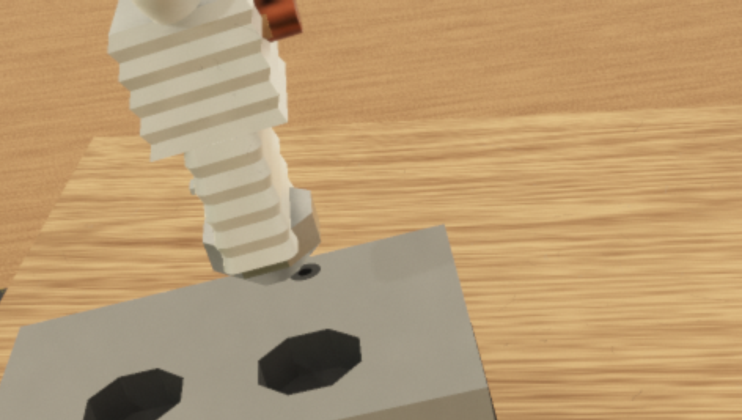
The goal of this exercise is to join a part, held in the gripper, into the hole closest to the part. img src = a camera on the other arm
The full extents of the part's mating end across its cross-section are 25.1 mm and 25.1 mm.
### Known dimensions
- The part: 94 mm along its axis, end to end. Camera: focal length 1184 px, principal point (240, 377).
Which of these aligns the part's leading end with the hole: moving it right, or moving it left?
Right
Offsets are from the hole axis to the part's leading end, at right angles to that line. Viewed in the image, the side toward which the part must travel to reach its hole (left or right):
Right
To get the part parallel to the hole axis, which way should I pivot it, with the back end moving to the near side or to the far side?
Far side
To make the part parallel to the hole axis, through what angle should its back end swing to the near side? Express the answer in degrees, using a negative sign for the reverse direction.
-2
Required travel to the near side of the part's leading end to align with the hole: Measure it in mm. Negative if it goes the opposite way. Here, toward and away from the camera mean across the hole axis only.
0.5
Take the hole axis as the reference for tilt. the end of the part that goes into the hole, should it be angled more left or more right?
left
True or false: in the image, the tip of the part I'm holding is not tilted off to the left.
True
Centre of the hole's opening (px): (308, 360)
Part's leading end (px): (275, 270)
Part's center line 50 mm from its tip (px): (206, 70)
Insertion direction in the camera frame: [0.28, 0.81, 0.52]
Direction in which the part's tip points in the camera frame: [0.30, 0.78, 0.55]
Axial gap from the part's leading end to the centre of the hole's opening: 25.6 mm
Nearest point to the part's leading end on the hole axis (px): (281, 270)
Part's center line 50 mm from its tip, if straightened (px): (212, 65)
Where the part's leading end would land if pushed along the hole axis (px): (303, 361)
